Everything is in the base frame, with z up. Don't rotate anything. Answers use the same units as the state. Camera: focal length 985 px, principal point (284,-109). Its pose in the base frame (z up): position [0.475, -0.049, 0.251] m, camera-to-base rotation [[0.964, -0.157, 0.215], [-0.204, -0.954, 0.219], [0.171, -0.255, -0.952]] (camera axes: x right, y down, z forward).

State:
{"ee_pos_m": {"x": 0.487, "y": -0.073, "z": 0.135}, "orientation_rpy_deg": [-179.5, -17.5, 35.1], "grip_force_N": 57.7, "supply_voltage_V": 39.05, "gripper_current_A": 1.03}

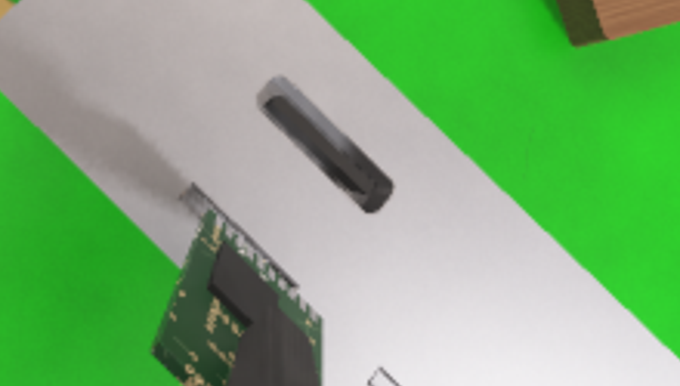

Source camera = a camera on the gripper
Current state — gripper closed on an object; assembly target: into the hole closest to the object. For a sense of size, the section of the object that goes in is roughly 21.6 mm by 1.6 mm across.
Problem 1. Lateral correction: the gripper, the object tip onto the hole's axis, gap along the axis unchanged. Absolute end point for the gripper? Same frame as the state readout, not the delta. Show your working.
Now at {"x": 0.487, "y": -0.073, "z": 0.135}
Move by {"x": -0.001, "y": 0.002, "z": 0.000}
x: 0.487 - 0.001 = 0.486
y: -0.073 + 0.002 = -0.071
z: 0.135 + 0.000 = 0.135
Final answer: {"x": 0.486, "y": -0.071, "z": 0.135}
